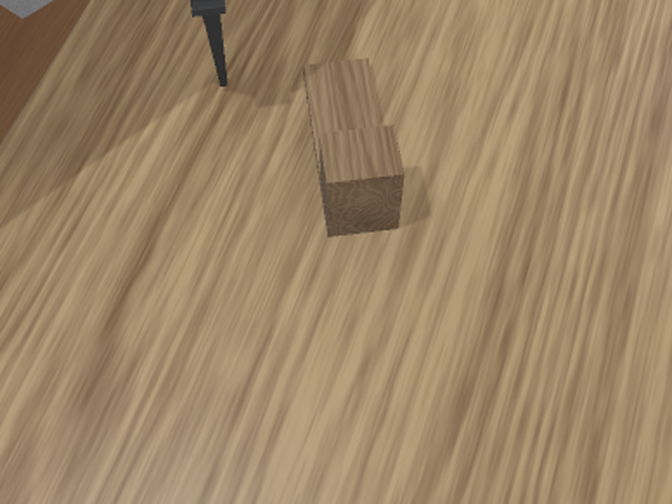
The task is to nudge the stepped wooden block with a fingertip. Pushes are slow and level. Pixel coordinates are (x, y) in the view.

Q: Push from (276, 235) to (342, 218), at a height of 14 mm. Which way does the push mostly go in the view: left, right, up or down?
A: right

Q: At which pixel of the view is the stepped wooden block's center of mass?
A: (355, 161)

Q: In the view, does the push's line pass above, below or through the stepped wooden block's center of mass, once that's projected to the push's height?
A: Below it

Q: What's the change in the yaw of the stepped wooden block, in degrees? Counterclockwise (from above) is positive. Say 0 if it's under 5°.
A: 8
